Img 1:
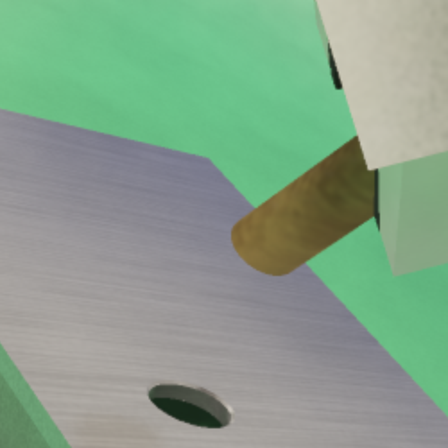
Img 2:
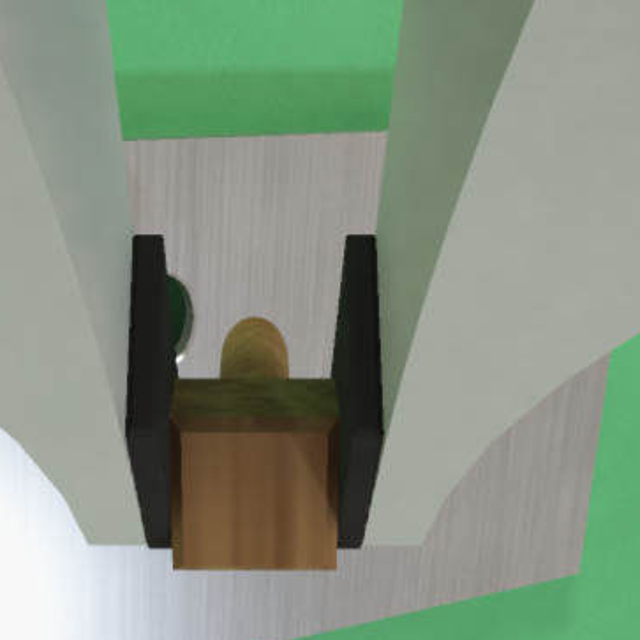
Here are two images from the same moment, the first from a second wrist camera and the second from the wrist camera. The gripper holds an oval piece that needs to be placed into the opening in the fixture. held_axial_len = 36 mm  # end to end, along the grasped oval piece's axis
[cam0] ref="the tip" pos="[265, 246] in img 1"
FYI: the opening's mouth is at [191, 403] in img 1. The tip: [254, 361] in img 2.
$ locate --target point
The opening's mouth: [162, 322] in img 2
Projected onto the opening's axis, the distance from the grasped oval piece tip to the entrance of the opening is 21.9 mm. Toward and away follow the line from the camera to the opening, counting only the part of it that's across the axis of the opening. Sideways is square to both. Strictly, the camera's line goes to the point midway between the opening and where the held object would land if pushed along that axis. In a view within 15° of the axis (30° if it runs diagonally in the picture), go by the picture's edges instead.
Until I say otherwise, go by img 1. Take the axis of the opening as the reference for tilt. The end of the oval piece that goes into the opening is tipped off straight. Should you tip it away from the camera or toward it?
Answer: toward
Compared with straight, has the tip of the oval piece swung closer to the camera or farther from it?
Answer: farther
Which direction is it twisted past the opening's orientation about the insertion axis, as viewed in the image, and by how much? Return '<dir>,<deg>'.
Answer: counterclockwise,3.0
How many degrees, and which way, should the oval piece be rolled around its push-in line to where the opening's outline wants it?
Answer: 3.0° clockwise.
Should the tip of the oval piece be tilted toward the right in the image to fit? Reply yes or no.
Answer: yes
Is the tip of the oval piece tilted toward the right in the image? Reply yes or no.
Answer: no
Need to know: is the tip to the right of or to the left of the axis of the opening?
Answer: left
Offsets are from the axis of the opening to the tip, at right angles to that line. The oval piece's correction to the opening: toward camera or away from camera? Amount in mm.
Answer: Away from camera, 1.1 mm.
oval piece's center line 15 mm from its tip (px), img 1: [358, 181]
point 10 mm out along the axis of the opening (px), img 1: [228, 334]
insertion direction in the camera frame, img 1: [-0.48, 0.79, 0.38]
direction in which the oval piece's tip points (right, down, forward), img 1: [-0.71, 0.38, 0.59]
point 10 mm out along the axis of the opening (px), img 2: [202, 345]
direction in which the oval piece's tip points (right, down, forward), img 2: [0.00, -0.38, 0.93]
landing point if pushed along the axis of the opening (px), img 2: [162, 309]
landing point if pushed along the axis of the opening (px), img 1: [181, 403]
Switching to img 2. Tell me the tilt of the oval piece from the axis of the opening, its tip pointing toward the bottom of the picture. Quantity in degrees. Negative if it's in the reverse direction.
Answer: -15.9
